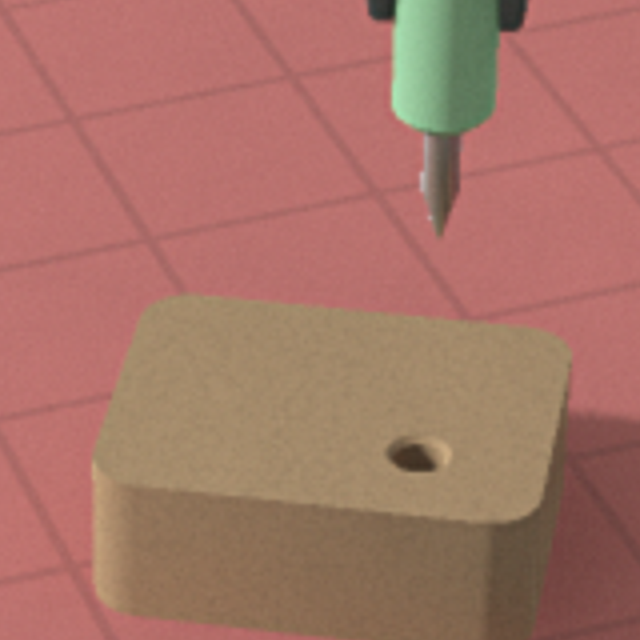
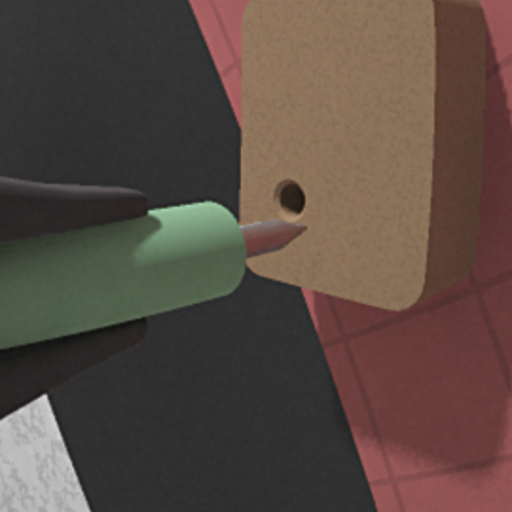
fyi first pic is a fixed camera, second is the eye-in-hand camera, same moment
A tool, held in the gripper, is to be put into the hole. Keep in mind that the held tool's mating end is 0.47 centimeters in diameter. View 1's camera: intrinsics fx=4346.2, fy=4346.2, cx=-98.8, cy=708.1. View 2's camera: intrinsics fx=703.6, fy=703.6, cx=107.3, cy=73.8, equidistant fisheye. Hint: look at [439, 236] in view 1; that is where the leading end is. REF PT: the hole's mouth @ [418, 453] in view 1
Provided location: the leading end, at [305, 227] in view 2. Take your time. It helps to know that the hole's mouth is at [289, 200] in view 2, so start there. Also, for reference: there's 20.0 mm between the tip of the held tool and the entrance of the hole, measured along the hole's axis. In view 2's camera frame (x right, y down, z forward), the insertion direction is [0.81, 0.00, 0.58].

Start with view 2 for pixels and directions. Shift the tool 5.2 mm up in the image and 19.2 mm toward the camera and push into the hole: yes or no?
No. That move goes the wrong way. Move the tool 5.2 mm up in the image and 19.2 mm away from the camera. Then slide it straight in.
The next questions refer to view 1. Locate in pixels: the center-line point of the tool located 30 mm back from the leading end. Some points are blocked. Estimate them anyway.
[447, 33]
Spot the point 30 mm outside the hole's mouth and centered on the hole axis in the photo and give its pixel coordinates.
[426, 255]
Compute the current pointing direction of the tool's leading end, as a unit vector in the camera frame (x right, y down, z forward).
[0.05, 0.77, 0.64]
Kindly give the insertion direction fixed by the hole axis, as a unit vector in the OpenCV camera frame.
[0.04, 0.77, 0.63]
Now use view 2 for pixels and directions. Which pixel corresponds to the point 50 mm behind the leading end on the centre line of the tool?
[8, 288]
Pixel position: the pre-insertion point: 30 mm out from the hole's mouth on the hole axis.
[171, 222]
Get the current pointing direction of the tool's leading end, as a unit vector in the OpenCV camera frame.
[0.82, 0.00, 0.57]
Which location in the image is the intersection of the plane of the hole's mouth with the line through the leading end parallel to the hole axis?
[375, 209]
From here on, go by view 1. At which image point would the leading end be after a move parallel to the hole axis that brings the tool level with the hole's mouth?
[433, 365]
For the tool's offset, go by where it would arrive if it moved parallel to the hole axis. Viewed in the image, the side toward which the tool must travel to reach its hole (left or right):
Left
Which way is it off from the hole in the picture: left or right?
Right
